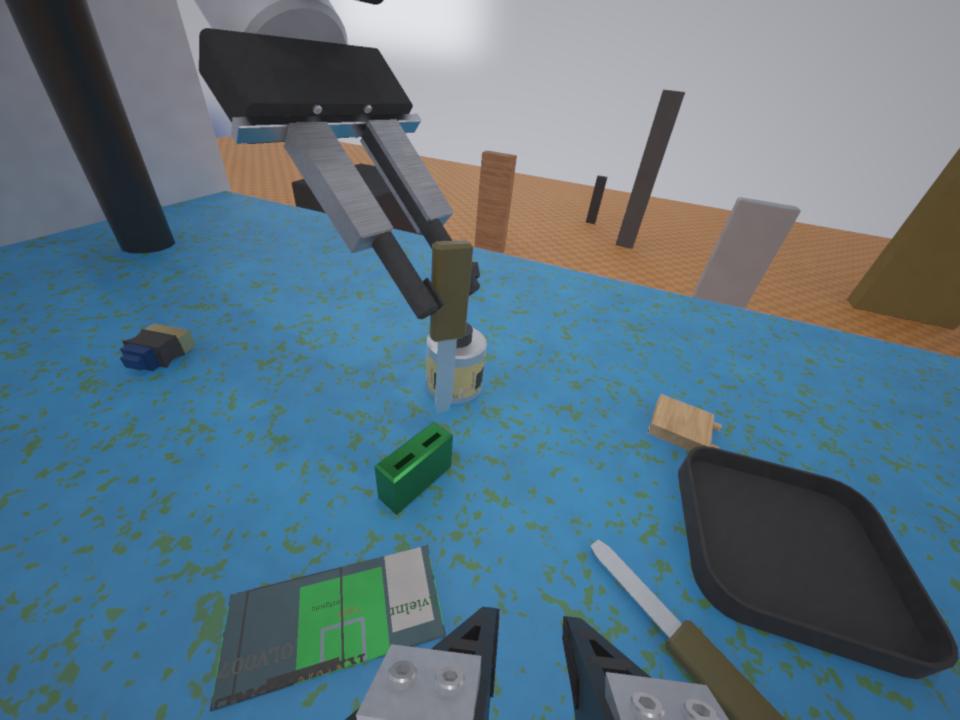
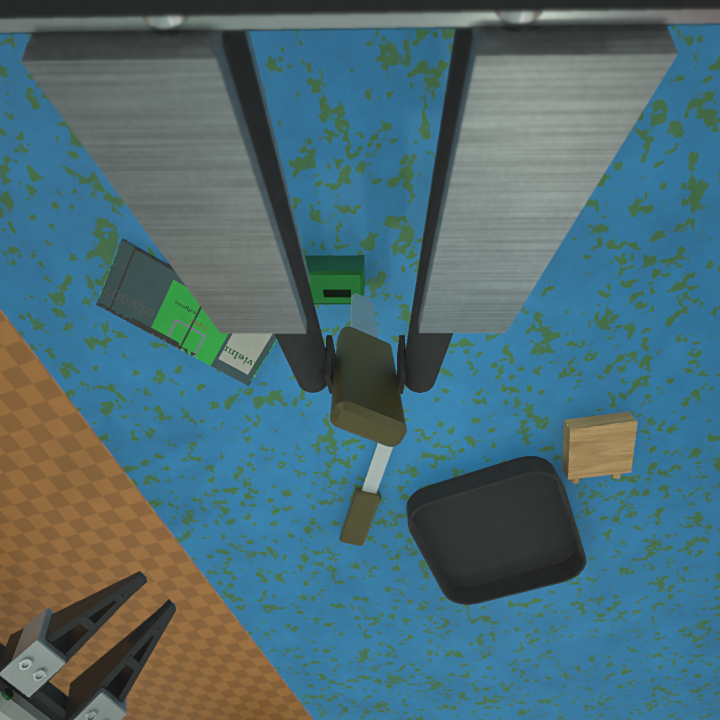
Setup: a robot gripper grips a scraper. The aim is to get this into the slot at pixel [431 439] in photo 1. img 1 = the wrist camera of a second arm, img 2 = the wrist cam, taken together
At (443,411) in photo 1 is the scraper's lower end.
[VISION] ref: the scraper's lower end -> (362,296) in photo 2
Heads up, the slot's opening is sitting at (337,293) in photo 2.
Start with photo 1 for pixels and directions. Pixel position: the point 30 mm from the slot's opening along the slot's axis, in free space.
(432,411)

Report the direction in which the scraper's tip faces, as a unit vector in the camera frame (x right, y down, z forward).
[-0.10, 0.82, 0.57]

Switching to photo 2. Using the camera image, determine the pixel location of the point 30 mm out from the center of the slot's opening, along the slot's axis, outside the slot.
(332,311)

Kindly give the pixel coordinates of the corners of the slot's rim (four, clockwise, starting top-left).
(323,289), (350,289), (351,297), (323,297)

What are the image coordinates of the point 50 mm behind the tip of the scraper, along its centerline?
(364,330)

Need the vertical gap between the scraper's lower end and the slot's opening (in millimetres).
16.3 mm

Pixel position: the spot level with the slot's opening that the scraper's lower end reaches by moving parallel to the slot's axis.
(363,287)

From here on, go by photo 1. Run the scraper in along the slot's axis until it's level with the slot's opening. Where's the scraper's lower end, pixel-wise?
(442,426)

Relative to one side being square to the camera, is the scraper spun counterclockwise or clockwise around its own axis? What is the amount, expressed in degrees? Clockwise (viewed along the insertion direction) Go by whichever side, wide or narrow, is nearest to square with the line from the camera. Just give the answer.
counterclockwise, 23°

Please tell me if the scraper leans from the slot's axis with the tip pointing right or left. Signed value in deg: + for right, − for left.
-1

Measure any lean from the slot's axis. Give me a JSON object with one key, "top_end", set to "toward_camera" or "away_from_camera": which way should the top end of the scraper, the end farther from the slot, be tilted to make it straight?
{"top_end": "toward_camera"}

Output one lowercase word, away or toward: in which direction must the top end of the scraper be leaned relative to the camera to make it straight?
toward

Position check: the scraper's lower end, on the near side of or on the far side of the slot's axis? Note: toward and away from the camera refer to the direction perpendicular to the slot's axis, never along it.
far side

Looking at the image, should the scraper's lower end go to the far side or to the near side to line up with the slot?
near side

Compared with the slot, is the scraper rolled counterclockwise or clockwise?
clockwise

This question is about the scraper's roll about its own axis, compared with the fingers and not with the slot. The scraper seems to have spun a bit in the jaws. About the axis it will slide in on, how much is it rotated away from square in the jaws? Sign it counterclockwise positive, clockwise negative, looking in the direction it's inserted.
-26°

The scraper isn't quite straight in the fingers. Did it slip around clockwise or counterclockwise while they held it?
It slipped around clockwise, 26 degrees.

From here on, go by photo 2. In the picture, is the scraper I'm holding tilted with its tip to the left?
Yes

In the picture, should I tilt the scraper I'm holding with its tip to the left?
No
